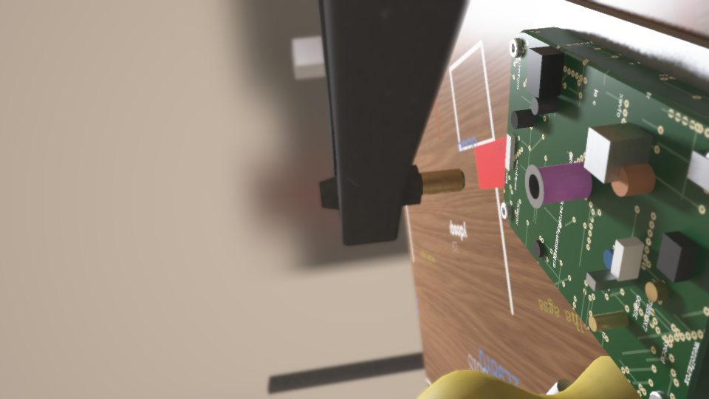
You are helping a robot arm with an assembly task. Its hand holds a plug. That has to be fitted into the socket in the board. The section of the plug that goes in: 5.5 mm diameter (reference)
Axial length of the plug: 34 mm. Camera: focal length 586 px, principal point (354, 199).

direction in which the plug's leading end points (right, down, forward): [0.99, -0.11, 0.06]
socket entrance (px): (534, 186)
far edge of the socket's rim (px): (529, 187)
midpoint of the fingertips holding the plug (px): (363, 197)
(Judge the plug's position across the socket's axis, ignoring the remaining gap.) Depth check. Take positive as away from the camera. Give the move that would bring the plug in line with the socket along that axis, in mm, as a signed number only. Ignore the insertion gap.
-2.8
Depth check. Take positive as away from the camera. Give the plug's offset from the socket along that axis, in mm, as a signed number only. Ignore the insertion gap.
+2.8
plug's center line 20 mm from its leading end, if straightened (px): (380, 190)
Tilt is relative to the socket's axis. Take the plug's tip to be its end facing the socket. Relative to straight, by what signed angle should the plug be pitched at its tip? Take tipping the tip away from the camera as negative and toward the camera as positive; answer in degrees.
-2°
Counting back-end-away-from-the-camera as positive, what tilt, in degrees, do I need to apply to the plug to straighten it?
-2 degrees
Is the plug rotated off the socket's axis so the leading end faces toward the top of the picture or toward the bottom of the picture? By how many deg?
1° down
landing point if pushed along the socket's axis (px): (527, 171)
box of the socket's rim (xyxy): [528, 173, 539, 199]
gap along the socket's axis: 16.0 mm
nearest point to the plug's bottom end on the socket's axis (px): (468, 195)
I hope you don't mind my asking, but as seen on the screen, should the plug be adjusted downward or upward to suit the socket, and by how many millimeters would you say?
Downward, 3.9 mm
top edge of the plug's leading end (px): (462, 171)
